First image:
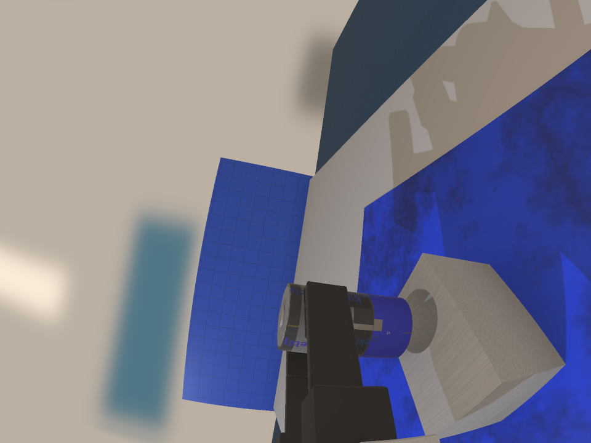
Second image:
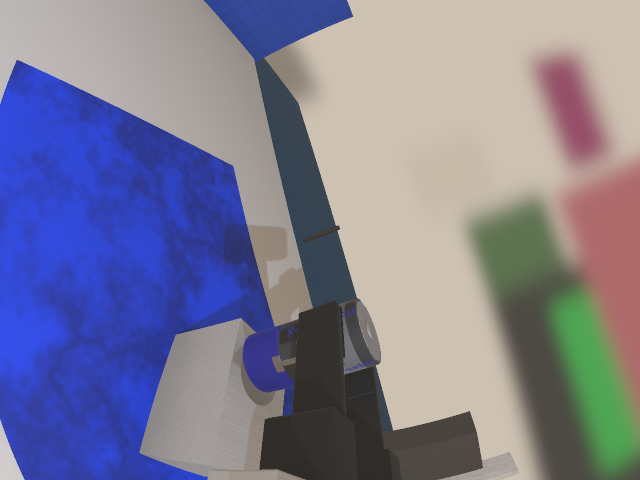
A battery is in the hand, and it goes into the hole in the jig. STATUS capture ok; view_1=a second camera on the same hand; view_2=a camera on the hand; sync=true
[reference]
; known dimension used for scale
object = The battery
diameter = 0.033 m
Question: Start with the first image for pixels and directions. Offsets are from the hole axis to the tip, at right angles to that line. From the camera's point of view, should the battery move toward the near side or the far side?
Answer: Toward the near side.

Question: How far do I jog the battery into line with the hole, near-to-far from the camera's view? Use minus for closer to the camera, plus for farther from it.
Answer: -8.5 mm

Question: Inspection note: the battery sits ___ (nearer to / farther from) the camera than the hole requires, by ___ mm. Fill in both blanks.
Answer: Farther from, 8.5 mm

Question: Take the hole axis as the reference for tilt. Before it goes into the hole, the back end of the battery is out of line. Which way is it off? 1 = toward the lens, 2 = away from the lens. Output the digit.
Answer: 2

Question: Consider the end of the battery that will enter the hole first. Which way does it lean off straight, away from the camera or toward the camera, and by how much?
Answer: Toward the camera, 3°

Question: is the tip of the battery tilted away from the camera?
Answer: no

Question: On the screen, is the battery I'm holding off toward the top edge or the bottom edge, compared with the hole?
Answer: bottom

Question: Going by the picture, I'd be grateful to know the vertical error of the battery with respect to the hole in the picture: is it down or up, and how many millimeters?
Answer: Down, 4.1 mm

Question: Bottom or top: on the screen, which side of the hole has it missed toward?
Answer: bottom
